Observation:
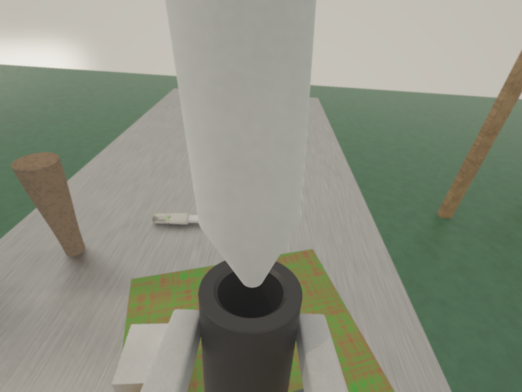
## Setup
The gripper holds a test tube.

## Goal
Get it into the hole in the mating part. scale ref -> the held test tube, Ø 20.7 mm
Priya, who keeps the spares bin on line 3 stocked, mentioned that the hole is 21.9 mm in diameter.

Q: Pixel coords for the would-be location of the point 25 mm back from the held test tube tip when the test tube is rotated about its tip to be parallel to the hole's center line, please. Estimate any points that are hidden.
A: [257, 181]
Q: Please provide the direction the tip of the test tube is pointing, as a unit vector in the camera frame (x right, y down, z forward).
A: [0.01, 0.87, 0.50]
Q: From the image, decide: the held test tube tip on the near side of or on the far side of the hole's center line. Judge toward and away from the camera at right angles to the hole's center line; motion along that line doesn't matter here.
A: near side
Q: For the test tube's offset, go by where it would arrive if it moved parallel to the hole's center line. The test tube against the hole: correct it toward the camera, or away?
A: away
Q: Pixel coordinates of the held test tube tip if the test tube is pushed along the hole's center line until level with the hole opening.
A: [249, 339]
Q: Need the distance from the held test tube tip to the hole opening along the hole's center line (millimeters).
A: 21
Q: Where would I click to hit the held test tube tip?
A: [252, 278]
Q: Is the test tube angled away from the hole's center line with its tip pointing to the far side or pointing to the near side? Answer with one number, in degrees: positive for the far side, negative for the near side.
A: 4
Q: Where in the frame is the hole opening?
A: [250, 287]
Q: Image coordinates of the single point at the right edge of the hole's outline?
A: [283, 288]
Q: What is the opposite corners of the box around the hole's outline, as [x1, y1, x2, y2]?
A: [217, 265, 283, 314]
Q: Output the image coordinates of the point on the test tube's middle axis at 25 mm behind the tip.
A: [248, 185]
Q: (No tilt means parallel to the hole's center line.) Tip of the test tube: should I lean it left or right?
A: Left.
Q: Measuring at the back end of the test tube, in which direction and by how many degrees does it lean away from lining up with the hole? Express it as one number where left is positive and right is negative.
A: +4°
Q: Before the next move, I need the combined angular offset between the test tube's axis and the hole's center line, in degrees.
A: 5
